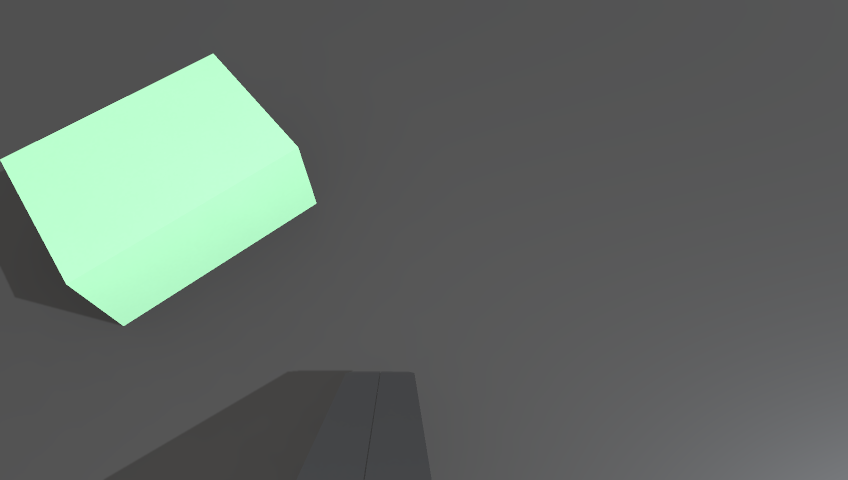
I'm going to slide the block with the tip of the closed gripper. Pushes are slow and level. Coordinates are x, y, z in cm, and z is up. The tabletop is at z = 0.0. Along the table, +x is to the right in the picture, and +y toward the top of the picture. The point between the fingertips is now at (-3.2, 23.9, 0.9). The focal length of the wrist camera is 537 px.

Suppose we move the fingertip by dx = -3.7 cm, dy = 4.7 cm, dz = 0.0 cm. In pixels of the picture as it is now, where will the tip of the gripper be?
(240, 193)

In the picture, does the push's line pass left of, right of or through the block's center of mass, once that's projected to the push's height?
Right of it

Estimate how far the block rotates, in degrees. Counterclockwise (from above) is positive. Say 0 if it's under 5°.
12
